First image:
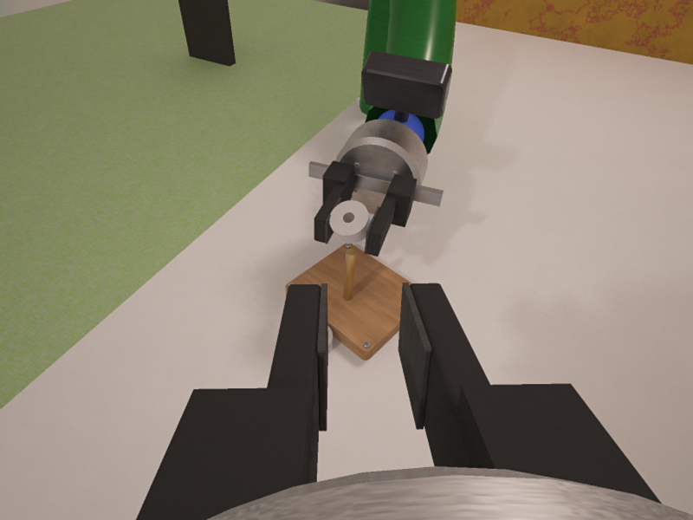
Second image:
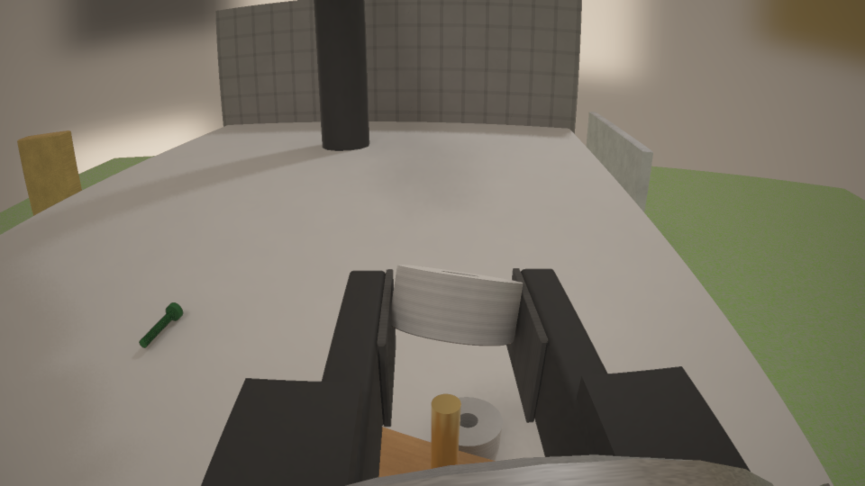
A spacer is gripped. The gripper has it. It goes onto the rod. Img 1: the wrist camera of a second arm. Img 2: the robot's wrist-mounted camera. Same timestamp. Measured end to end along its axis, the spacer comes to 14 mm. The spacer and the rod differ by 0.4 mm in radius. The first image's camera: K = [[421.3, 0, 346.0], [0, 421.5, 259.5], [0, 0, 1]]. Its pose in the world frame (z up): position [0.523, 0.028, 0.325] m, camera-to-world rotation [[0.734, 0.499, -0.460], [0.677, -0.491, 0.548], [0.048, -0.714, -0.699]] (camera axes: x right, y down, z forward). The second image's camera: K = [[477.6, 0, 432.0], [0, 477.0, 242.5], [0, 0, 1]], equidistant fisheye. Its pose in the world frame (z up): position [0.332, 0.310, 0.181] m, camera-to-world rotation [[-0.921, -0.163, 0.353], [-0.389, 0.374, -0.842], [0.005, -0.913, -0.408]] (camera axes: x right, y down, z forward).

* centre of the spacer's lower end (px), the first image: (352, 226)
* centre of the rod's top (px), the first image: (350, 251)
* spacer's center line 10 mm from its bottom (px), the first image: (349, 220)
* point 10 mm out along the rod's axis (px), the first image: (351, 242)
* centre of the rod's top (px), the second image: (446, 403)
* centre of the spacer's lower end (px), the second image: (451, 331)
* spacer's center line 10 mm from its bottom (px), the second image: (457, 290)
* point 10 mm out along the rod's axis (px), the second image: (447, 375)
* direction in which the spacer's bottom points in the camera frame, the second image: [-0.15, 0.99, -0.02]
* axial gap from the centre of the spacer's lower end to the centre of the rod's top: 25.1 mm
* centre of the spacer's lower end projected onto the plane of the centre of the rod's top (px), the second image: (448, 408)
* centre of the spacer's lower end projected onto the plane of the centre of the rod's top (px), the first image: (351, 250)
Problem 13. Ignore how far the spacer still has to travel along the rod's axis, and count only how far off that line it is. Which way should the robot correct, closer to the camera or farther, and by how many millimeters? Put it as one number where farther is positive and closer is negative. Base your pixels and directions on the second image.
+1.8 mm
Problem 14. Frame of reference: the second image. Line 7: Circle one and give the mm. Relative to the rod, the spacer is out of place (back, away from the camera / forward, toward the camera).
Forward, toward the camera, 1.8 mm
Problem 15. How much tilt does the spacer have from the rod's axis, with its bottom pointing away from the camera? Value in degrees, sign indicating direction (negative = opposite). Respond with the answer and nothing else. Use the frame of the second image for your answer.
-26
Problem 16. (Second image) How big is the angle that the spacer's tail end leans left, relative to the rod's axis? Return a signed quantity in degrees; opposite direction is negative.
-7
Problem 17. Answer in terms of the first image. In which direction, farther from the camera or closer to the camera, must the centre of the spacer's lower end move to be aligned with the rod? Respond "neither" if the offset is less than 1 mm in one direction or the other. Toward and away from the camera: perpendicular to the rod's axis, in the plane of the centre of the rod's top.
closer
